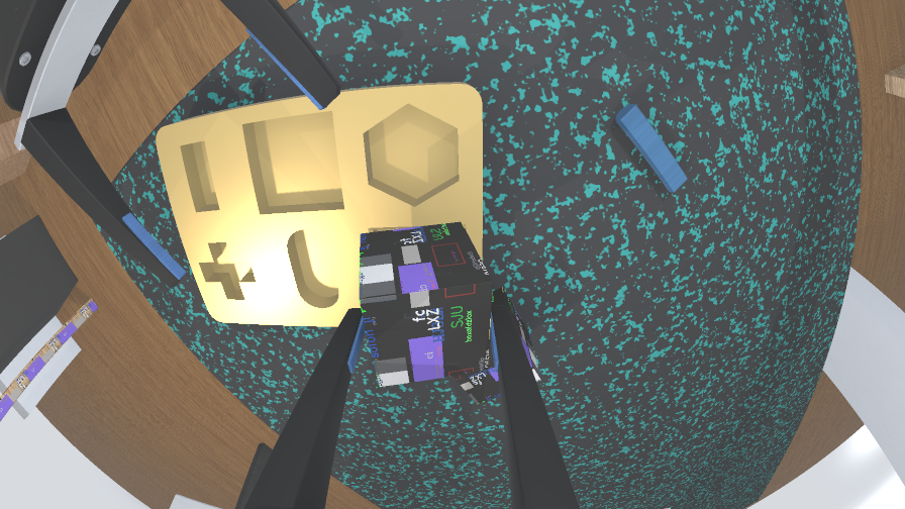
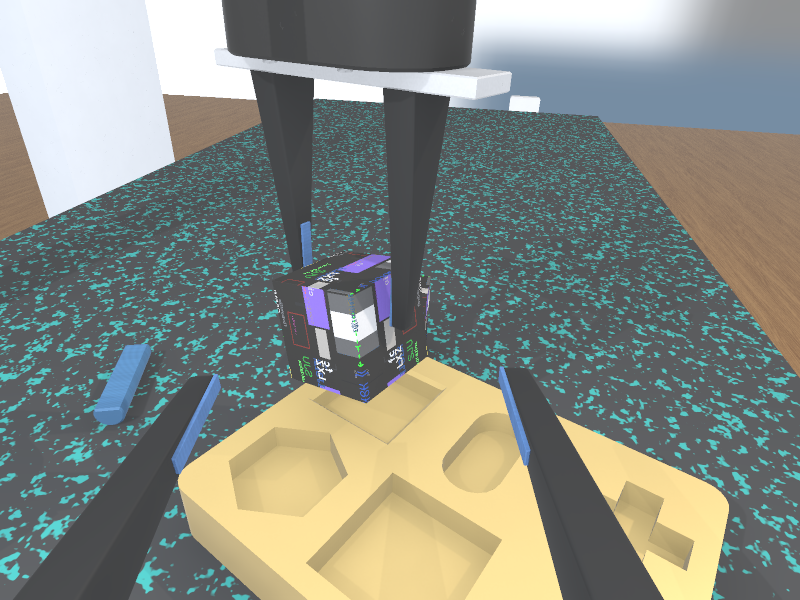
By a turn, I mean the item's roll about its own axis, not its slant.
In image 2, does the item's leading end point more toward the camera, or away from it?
Away
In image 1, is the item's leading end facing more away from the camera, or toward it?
Away
